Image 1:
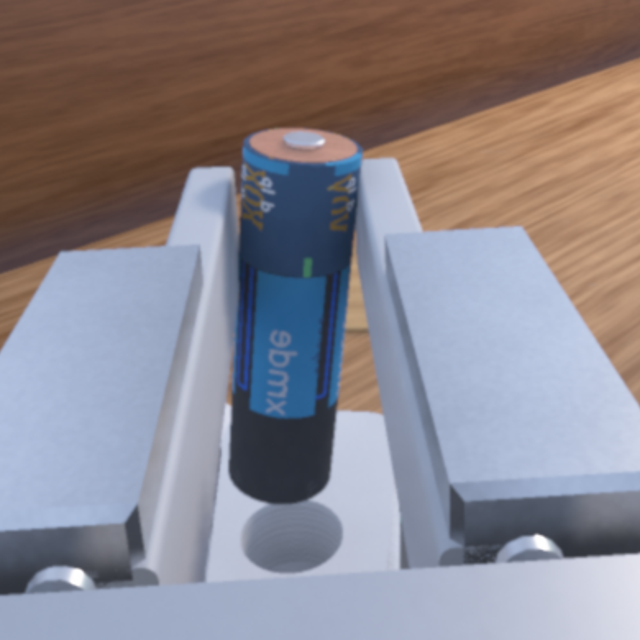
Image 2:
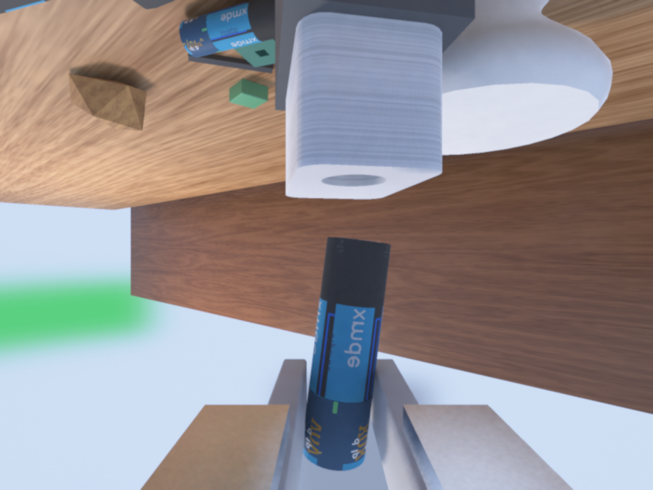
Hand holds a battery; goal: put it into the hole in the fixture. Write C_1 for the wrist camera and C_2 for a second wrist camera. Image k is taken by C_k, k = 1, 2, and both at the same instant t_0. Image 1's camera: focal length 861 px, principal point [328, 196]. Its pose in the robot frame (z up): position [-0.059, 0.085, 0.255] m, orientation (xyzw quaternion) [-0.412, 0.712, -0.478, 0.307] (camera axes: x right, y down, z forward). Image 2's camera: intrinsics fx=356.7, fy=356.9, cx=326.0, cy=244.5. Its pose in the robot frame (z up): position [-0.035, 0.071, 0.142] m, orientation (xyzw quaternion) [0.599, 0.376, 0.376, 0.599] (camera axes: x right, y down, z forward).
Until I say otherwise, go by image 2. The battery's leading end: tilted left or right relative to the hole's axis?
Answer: right

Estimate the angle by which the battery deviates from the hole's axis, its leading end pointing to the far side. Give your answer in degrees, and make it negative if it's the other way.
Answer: 1

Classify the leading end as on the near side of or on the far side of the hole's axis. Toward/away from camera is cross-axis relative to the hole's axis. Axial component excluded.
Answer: near side

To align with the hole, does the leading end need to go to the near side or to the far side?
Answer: far side
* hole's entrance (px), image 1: [291, 534]
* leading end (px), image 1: [279, 470]
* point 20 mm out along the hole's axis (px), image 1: [286, 458]
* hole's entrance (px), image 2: [354, 181]
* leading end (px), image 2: [359, 240]
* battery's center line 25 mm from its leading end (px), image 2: [349, 315]
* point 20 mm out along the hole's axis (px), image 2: [354, 239]
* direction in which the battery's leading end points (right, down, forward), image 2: [0.12, -0.99, 0.00]
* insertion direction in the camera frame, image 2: [0.00, -1.00, 0.00]
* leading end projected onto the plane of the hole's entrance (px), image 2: [359, 178]
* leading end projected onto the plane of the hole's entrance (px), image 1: [285, 548]
